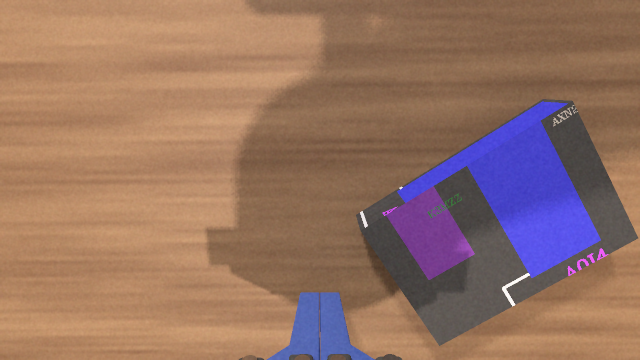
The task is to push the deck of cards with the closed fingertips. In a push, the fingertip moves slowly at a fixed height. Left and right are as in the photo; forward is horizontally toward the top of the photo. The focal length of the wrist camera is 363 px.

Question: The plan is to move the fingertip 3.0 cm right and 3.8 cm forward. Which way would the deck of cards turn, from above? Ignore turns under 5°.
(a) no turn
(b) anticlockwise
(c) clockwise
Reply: c

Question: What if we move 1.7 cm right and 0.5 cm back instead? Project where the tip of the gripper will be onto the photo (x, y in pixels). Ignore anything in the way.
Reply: (362, 316)
